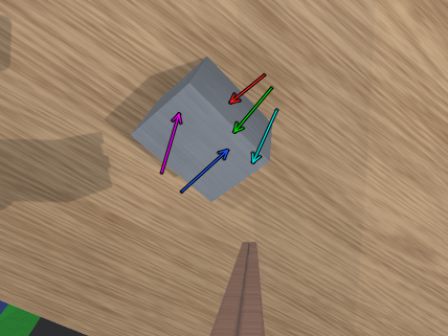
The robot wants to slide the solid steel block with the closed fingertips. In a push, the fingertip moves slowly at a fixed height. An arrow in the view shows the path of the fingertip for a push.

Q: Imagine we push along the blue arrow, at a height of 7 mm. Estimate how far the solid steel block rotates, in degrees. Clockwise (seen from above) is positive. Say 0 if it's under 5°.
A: -24
